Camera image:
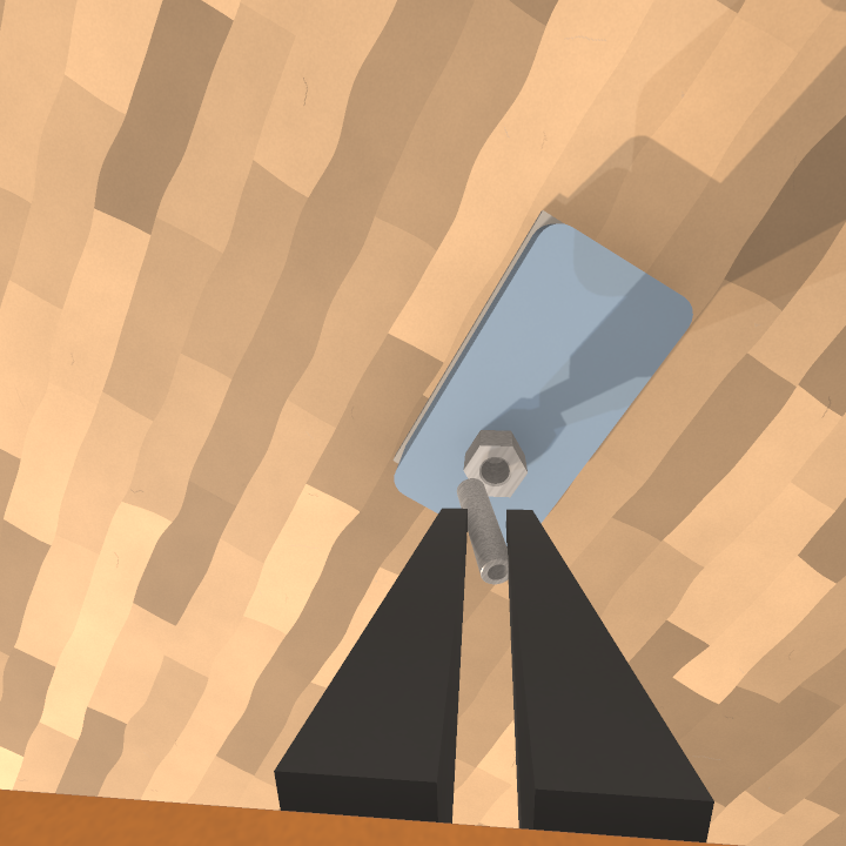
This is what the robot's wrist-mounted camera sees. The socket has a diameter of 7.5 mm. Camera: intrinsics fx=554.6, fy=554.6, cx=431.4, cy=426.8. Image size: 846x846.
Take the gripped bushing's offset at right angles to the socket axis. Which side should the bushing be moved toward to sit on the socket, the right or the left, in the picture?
right

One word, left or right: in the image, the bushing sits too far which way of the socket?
left
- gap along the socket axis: 7.8 mm
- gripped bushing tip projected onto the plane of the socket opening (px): (471, 477)

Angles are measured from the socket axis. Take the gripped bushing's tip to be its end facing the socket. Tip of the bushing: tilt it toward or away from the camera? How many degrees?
Away, 10°

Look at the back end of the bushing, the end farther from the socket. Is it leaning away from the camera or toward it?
Away

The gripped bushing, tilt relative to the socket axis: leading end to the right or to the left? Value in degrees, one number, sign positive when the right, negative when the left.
-13
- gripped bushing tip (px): (470, 490)

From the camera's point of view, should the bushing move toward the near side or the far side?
Toward the near side.
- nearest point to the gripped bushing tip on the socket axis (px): (495, 484)
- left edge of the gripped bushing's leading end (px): (456, 491)
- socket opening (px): (495, 471)
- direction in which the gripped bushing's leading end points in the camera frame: [-0.13, -0.49, 0.86]
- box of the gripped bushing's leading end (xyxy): [456, 478, 484, 501]
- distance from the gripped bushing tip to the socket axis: 6.5 mm
